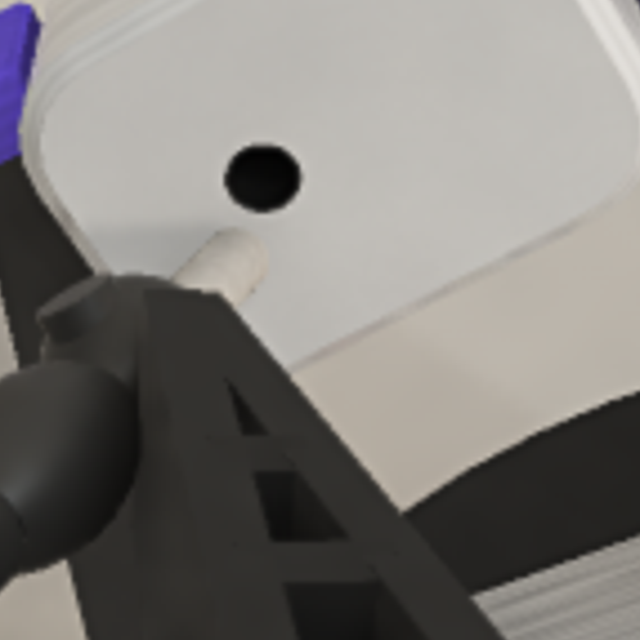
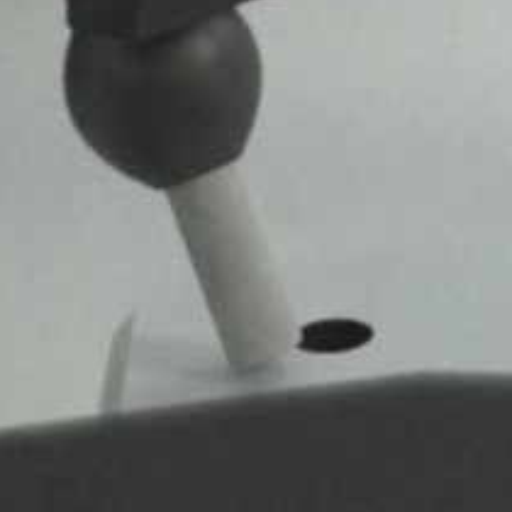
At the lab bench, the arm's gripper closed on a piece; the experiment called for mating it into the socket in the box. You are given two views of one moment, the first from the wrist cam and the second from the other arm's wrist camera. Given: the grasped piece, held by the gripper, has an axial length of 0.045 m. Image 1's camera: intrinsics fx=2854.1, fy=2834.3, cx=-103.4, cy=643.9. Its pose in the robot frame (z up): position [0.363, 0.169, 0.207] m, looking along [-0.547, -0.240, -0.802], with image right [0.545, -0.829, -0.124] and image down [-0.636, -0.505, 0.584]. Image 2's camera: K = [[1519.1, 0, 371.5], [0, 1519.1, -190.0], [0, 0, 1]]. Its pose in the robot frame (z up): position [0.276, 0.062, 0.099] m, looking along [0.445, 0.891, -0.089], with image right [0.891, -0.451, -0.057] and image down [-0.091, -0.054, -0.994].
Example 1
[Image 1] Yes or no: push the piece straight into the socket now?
No. Swing the piece's tail end 21° right, pivoting on its tip. Shift the piece 0.0009 m right and 0.0044 m closer to the camera. Then guide it straight in.
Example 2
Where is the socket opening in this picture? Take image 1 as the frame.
[262, 178]
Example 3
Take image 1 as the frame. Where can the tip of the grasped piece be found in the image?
[239, 256]
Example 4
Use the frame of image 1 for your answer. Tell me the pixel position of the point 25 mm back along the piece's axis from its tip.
[35, 466]
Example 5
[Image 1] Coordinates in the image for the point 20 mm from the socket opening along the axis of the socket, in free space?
[251, 360]
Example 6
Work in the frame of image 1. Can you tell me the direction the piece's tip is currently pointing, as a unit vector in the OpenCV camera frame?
[0.48, -0.51, 0.72]
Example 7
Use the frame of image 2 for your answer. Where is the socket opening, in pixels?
[332, 335]
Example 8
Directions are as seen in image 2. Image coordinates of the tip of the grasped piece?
[266, 353]
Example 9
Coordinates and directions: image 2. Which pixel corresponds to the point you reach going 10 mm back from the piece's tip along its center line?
[192, 153]
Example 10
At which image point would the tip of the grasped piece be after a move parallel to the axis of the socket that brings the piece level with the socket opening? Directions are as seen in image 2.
[267, 369]
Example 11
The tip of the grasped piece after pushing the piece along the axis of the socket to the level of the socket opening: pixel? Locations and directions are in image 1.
[240, 250]
